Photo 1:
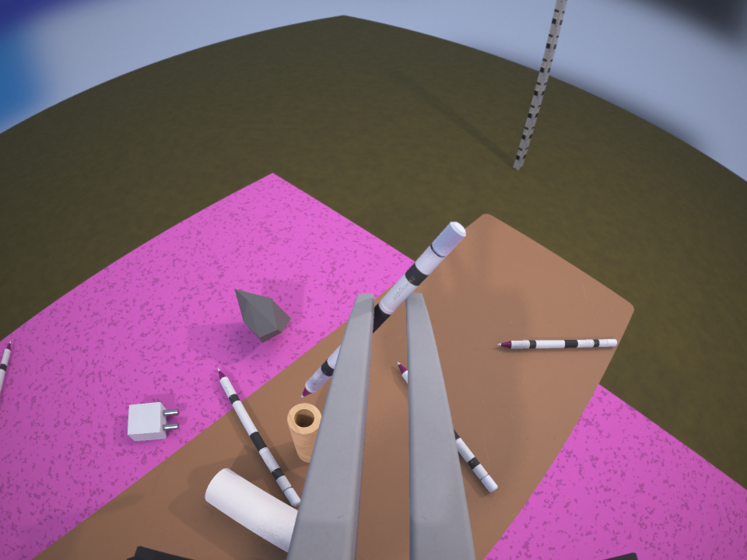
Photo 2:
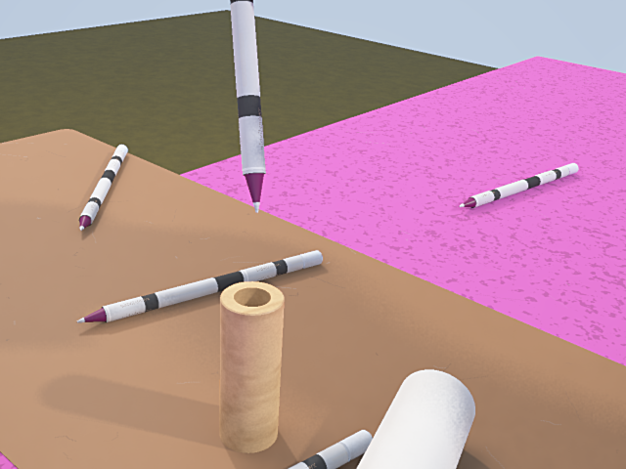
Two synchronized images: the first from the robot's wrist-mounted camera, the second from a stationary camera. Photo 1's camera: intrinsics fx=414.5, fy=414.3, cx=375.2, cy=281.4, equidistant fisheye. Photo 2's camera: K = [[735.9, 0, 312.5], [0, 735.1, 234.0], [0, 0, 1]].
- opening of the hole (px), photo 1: (304, 418)
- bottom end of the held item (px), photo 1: (301, 397)
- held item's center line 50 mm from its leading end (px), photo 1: (349, 346)
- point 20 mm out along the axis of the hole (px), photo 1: (301, 403)
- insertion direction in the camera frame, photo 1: [-0.06, 0.68, 0.73]
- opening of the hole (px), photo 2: (252, 297)
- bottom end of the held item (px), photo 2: (257, 212)
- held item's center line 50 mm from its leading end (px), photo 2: (245, 52)
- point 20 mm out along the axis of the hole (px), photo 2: (253, 241)
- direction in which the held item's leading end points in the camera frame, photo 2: [0.08, 1.00, -0.06]
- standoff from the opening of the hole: 29.6 mm
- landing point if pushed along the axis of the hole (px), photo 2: (254, 295)
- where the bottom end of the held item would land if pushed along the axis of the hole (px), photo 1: (306, 419)

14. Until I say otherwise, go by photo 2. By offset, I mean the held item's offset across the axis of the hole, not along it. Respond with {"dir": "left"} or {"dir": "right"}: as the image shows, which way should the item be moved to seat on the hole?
{"dir": "left"}

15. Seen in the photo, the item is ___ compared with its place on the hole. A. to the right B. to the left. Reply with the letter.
A

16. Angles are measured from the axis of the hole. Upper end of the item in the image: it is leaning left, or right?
left

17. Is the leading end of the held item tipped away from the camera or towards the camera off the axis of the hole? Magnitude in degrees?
towards, 30 deg

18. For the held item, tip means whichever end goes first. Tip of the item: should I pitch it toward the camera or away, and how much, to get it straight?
Away, 30°

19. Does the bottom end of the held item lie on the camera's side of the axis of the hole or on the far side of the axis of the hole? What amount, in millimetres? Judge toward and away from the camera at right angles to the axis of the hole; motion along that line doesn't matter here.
far side, 1.2 mm

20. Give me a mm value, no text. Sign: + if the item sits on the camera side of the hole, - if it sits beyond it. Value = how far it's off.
-1.2

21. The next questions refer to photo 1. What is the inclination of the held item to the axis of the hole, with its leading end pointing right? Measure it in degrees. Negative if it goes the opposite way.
-30

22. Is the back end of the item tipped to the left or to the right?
right
